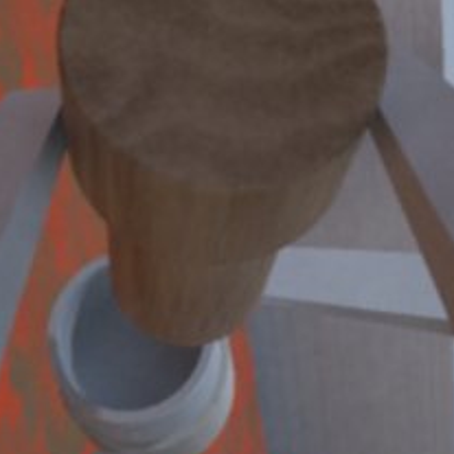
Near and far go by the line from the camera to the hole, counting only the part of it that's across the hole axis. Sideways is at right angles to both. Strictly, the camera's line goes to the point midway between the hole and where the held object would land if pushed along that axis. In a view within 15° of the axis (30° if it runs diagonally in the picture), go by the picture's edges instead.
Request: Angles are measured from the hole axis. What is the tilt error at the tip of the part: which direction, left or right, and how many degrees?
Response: Left, 7°

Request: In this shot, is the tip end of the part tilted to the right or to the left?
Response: It's tilted to the left.

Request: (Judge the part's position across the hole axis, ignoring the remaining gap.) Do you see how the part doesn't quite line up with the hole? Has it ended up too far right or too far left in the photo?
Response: It's ended up too far right.

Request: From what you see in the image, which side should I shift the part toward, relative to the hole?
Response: The left

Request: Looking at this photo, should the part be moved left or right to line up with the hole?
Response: It should be moved left.

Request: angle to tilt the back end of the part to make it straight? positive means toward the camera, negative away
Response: -3°

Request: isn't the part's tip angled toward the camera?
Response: no

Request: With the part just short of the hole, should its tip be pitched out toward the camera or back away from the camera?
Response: Out toward the camera
